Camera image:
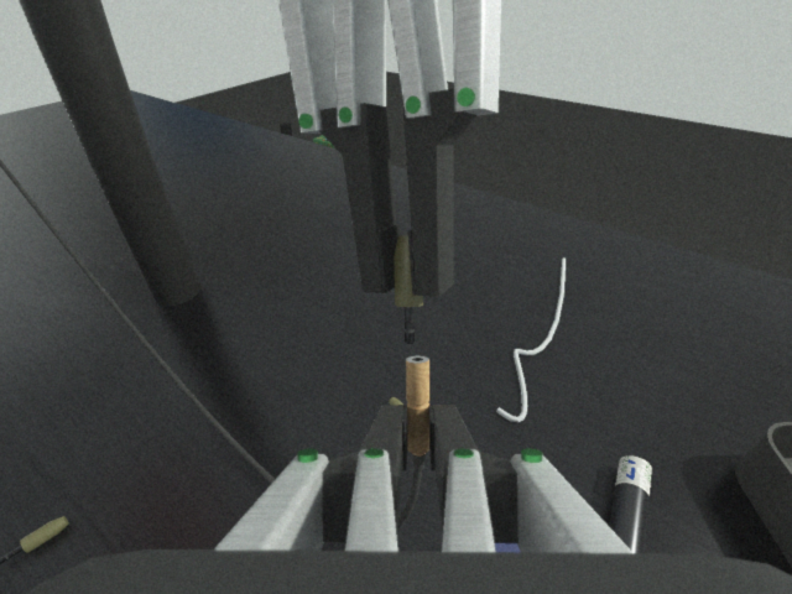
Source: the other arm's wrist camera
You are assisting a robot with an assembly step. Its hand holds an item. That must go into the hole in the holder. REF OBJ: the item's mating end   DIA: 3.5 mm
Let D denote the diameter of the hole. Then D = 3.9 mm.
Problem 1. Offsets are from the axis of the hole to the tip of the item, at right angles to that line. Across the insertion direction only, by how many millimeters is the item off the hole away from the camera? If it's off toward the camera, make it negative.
+4.0 mm
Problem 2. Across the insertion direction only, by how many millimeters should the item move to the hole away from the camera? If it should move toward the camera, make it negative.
-4.0 mm
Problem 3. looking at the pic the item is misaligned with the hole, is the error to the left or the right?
to the left
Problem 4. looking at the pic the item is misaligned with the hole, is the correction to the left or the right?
to the right
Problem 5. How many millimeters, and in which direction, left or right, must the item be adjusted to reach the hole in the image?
2.7 mm, right
